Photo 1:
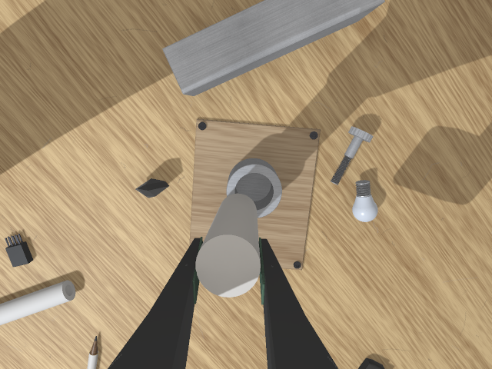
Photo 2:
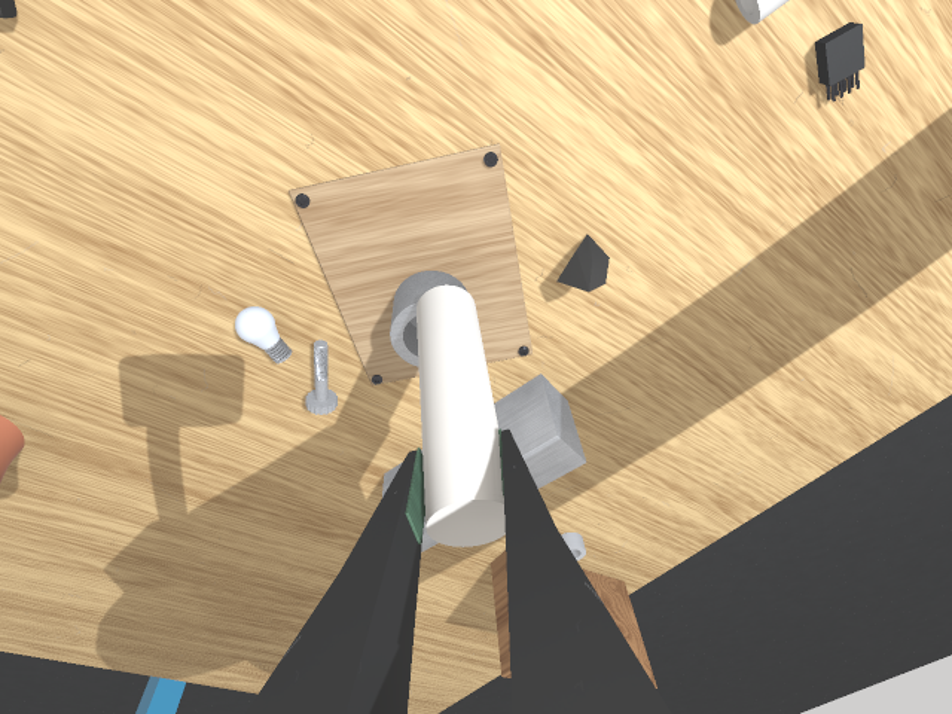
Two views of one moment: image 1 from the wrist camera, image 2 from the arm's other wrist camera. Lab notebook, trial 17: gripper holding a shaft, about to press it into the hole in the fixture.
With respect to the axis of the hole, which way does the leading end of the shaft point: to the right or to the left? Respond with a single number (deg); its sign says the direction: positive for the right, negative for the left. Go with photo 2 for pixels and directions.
-3
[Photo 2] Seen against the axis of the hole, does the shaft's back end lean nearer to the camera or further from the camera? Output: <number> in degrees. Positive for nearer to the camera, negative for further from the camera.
-5
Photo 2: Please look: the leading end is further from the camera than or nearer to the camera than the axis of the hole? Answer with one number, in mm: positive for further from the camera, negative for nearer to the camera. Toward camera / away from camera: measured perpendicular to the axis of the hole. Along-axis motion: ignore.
-18.6
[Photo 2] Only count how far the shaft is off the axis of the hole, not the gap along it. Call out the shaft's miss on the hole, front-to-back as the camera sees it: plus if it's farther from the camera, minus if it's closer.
-18.6 mm
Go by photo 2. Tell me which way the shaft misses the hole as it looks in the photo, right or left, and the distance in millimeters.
Right, 7.3 millimeters
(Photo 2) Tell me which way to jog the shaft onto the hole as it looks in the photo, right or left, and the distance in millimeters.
Left, 7.3 millimeters
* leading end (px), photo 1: (237, 212)
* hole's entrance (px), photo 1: (254, 191)
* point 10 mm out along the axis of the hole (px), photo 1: (254, 195)
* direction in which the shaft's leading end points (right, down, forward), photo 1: [0.04, -0.12, 0.99]
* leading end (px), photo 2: (446, 309)
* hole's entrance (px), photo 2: (432, 336)
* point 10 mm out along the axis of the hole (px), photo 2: (432, 348)
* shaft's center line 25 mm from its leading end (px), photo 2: (449, 342)
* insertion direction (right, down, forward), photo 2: [-0.07, -0.61, 0.79]
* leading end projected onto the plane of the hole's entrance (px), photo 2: (446, 306)
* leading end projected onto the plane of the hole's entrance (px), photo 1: (238, 210)
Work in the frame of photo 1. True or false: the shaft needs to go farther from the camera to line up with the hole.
False
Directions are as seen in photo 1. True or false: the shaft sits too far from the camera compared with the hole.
True
